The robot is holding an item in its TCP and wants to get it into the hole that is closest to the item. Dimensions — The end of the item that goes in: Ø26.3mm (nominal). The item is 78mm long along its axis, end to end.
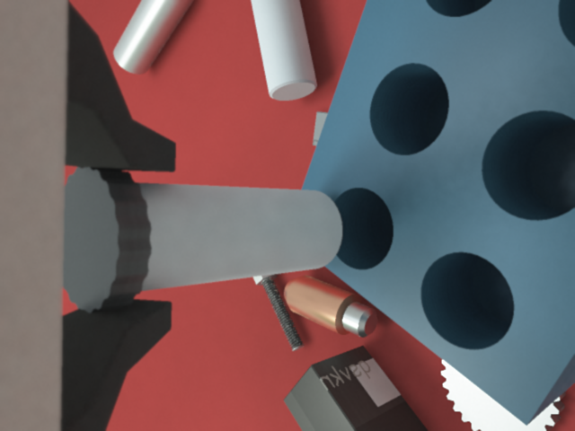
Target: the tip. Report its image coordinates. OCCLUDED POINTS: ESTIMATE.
[313, 229]
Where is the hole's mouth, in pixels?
[358, 228]
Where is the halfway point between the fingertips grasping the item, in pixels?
[138, 235]
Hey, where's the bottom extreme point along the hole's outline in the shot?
[362, 269]
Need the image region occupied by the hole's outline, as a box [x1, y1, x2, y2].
[327, 187, 393, 269]
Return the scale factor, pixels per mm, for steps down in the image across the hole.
3.0
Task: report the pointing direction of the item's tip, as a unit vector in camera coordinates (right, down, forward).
[0.69, -0.01, 0.72]
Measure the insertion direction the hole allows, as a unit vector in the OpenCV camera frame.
[0.72, -0.04, 0.70]
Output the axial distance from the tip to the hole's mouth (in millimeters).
9 mm
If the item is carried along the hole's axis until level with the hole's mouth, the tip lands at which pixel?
[330, 227]
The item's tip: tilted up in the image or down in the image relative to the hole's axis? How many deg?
down, 2°
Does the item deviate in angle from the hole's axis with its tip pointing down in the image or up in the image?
down
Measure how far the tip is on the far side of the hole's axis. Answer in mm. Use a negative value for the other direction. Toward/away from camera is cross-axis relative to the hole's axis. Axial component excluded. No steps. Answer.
12
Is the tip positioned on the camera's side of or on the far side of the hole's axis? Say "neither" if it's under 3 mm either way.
far side
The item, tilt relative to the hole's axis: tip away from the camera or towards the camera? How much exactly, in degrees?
away, 2°
